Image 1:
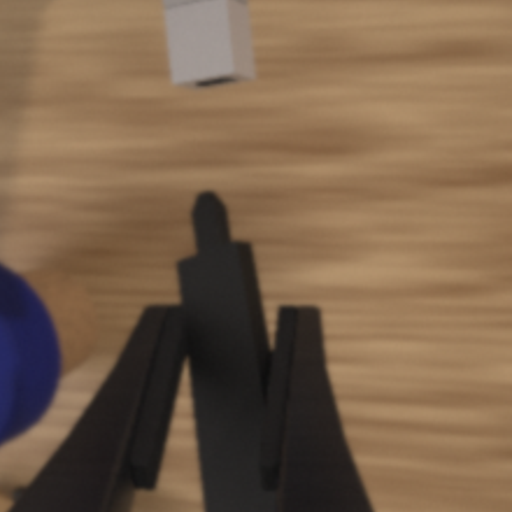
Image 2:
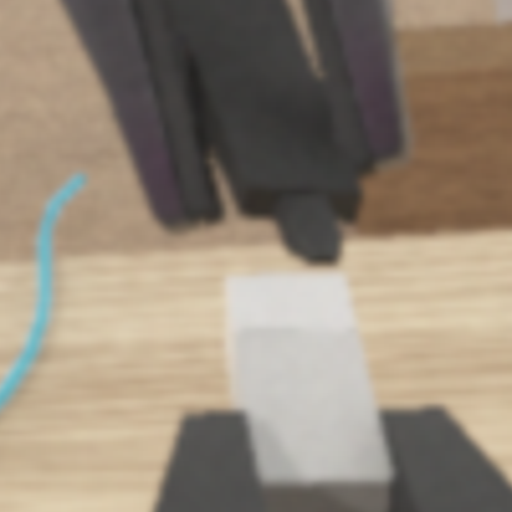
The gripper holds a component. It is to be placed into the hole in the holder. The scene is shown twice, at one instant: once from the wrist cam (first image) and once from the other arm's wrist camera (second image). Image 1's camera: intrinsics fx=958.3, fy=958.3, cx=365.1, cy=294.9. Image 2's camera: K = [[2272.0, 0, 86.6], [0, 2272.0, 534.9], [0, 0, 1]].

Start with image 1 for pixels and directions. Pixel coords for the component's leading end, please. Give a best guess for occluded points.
[204, 192]
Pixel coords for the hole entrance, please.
[214, 81]
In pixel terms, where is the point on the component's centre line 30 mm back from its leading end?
[248, 485]
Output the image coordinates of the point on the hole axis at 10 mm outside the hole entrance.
[225, 182]
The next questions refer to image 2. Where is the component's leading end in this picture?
[324, 261]
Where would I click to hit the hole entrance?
[284, 310]
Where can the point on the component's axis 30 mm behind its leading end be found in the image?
[229, 26]
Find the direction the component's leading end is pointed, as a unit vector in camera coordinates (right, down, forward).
[0.16, 0.66, -0.73]
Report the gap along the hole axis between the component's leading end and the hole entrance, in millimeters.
11 mm
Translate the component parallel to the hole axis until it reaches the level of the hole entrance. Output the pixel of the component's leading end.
[341, 336]
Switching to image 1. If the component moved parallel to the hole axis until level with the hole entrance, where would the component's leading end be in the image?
[193, 89]
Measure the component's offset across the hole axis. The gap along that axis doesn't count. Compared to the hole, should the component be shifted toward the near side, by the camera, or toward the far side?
Toward the near side, 3 mm.
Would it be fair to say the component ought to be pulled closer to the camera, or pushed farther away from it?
pulled
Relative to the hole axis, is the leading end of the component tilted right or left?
Left
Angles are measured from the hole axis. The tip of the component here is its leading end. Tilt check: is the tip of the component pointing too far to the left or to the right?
left
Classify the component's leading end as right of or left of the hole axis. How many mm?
Left, 2 mm
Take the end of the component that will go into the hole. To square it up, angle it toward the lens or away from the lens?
Toward the lens
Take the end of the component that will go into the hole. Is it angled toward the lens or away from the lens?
Away from the lens
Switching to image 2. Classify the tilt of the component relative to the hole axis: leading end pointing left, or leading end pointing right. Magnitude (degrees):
Right, 6°
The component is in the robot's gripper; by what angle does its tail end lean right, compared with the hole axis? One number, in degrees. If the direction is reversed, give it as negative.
-6
